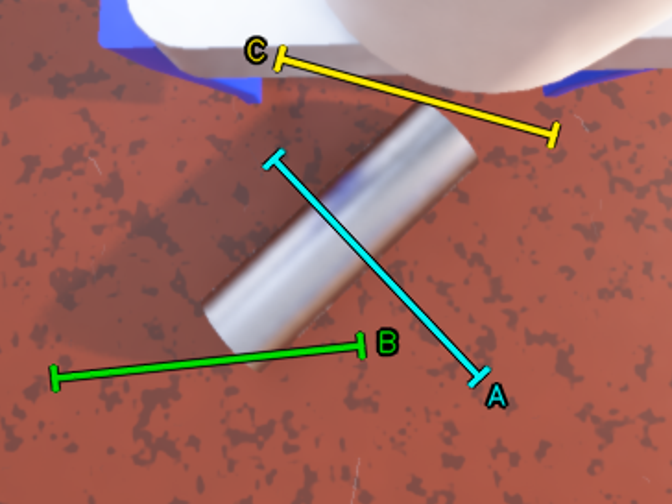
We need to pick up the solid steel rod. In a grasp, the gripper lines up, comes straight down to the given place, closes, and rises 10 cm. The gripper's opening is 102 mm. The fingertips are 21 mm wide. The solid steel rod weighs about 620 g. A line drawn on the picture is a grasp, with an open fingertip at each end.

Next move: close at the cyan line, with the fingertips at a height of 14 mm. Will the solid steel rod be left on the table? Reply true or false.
false
